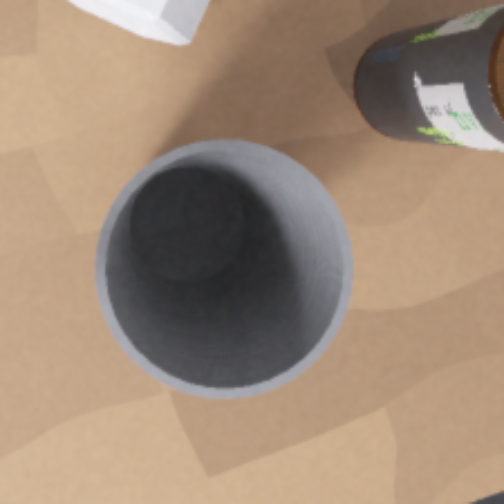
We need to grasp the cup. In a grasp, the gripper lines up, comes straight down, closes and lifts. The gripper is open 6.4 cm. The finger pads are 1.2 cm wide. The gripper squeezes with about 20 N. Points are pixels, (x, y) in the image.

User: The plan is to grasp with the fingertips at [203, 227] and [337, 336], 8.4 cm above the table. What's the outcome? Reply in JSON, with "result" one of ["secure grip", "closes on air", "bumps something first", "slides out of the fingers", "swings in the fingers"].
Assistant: {"result": "secure grip"}
